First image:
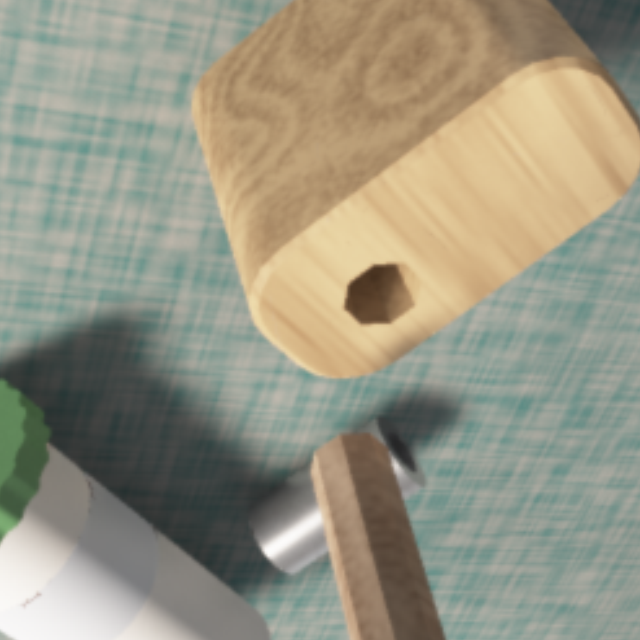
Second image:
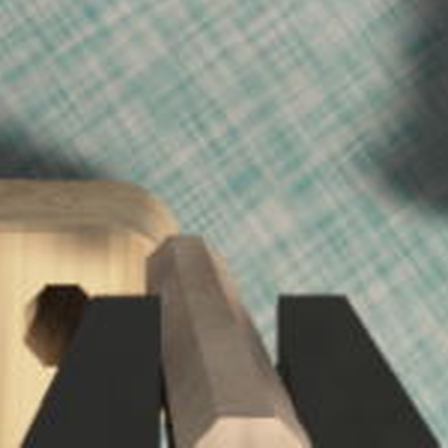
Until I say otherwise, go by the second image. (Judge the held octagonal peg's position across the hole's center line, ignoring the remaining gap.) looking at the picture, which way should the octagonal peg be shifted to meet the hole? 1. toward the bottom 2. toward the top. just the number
1
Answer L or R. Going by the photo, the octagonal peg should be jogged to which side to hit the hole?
L
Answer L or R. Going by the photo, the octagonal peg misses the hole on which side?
R
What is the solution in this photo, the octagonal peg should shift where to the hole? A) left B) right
A
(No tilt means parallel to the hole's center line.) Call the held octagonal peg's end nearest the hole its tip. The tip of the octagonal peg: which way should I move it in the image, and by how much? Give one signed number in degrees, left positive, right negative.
-3°
